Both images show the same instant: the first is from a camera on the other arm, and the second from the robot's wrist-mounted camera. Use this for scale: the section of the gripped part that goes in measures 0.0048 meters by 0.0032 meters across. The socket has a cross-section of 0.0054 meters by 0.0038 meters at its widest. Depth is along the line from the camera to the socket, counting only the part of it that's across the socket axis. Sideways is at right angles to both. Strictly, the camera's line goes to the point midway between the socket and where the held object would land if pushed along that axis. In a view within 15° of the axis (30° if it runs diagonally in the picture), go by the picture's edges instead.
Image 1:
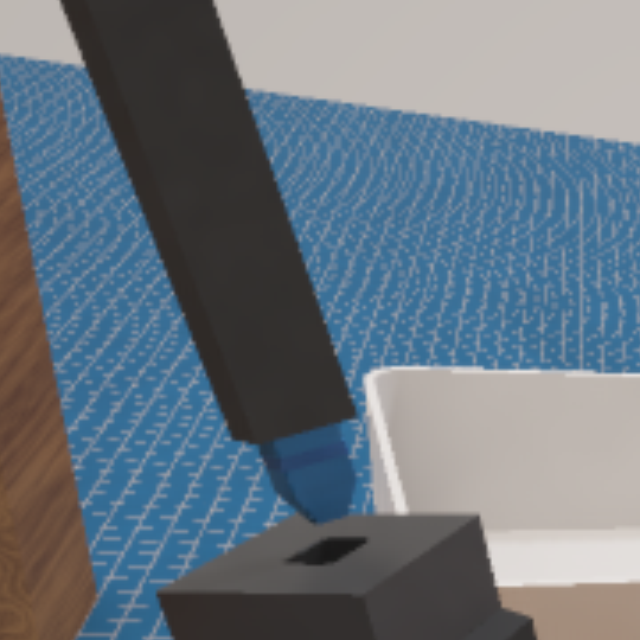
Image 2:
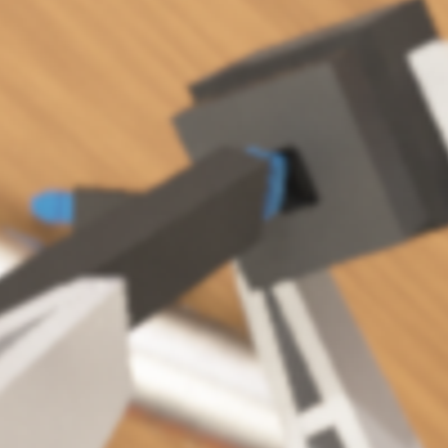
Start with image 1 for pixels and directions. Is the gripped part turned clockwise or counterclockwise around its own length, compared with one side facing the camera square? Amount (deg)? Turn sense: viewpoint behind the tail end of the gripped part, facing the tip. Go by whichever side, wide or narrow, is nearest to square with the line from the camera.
21 degrees counterclockwise
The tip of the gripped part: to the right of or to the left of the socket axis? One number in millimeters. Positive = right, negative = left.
0.7
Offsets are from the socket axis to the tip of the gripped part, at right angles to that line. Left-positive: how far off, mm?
-0.7 mm
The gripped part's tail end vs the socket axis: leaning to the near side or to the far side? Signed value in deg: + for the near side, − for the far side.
-2
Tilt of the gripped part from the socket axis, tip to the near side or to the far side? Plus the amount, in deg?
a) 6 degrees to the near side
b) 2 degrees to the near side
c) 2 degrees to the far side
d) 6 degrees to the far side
b
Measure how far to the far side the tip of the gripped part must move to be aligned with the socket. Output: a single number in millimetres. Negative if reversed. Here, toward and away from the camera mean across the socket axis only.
-1.0
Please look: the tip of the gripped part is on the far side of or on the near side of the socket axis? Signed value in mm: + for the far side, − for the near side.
1.0
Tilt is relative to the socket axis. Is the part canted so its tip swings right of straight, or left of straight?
Right
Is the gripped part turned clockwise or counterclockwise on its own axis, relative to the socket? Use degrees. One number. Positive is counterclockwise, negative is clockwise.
-33
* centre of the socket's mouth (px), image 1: (327, 550)
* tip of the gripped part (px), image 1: (329, 518)
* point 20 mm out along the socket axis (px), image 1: (242, 264)
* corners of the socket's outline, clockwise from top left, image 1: (280, 563), (323, 537), (371, 538), (330, 564)
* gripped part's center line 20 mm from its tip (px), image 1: (222, 231)
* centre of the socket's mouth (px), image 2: (288, 180)
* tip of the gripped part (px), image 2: (275, 172)
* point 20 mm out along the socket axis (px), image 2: (204, 242)
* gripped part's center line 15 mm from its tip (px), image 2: (198, 221)
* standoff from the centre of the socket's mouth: 2.0 mm
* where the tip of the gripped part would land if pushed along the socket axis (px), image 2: (282, 167)
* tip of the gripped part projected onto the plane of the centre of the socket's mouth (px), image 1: (336, 544)
